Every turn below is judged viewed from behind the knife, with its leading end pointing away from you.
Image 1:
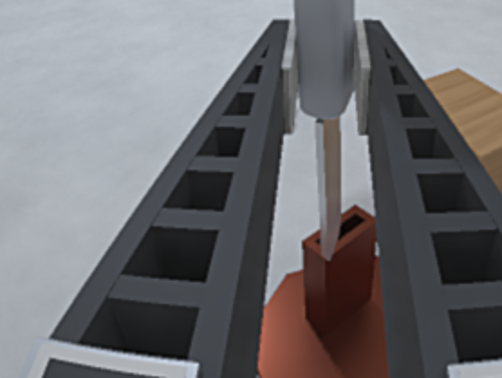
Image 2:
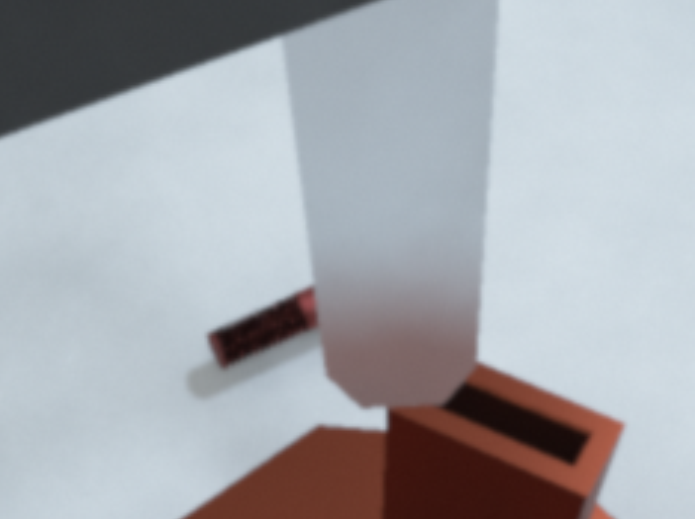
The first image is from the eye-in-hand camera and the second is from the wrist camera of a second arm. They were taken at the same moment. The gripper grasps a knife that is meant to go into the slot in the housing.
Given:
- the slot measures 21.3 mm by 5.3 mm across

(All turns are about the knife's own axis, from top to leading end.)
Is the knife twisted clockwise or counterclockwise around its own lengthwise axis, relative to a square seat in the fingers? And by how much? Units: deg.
15° clockwise
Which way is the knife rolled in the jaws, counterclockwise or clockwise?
Clockwise
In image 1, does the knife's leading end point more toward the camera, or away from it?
Away
